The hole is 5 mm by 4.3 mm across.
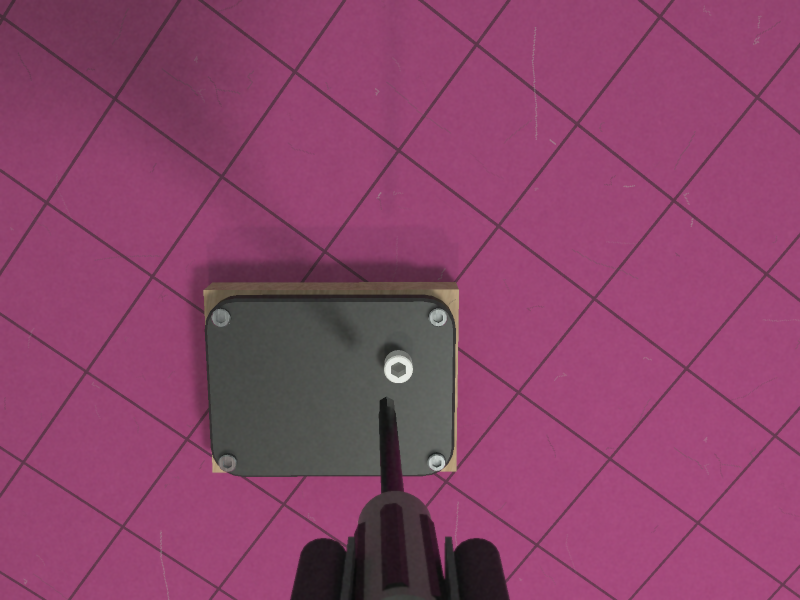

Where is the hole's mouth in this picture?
(398, 369)

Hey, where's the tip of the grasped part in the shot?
(386, 404)

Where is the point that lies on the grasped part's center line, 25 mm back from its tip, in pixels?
(388, 432)

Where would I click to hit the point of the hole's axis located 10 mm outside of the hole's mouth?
(398, 380)

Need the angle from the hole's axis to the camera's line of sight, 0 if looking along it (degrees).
17

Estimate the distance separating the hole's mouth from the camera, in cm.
23.8 cm

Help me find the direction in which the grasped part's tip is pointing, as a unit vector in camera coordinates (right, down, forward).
[-0.04, -0.14, 0.99]

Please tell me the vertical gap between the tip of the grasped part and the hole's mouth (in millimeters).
20.2

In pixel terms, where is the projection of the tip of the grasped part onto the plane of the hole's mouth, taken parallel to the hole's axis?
(387, 381)

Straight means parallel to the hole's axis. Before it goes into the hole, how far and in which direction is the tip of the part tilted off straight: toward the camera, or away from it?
4° away from the camera

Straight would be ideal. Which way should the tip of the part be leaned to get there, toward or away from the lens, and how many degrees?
Toward the lens, 4°

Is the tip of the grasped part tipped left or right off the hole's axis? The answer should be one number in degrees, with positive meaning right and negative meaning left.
-1

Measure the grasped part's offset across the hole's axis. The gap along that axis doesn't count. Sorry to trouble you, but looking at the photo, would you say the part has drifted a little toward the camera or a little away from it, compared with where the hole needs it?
away

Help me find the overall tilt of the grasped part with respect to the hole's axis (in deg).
4
